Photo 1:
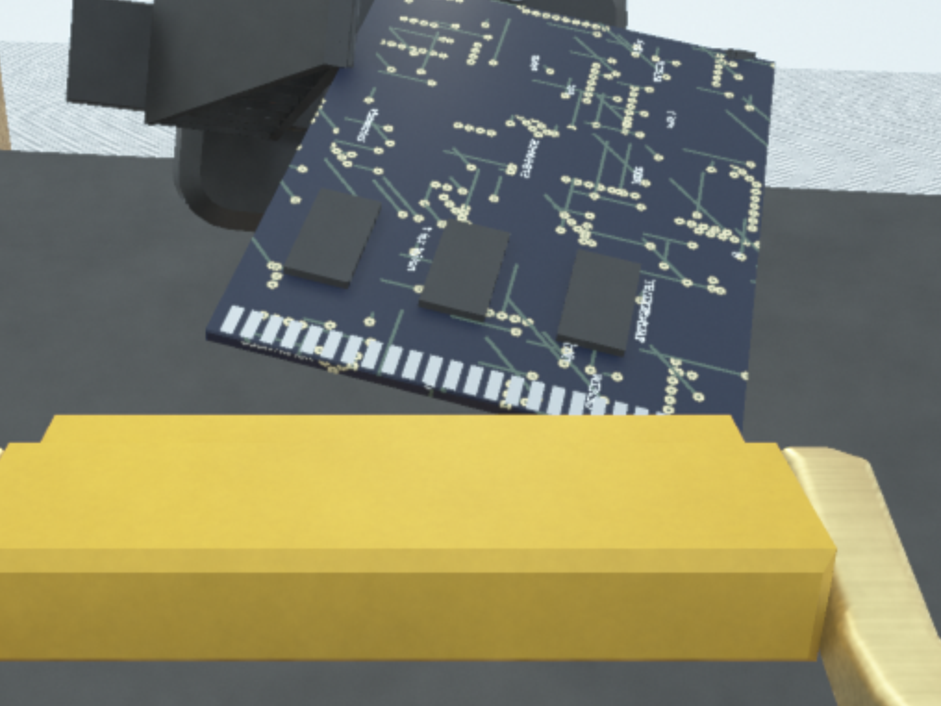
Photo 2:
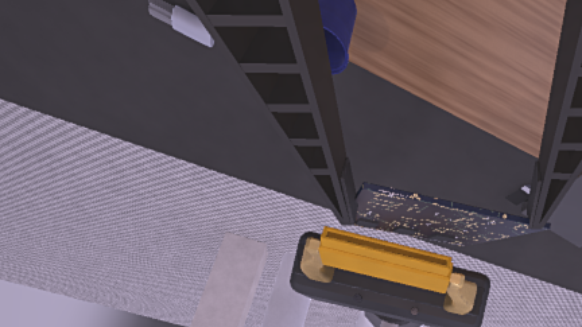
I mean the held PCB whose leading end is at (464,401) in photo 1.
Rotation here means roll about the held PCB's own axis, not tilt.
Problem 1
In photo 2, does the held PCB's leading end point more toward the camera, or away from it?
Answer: away

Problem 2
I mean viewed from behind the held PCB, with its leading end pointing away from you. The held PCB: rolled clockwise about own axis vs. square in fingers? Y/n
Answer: yes

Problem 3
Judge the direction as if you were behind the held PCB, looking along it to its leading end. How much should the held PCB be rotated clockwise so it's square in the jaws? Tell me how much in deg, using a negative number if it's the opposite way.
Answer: -7
